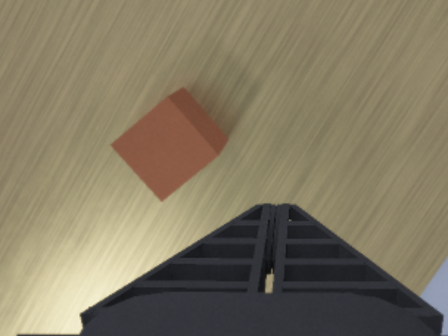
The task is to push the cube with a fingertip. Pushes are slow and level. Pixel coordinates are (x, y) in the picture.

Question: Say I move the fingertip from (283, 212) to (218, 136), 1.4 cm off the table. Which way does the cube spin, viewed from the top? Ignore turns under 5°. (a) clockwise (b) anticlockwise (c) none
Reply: b
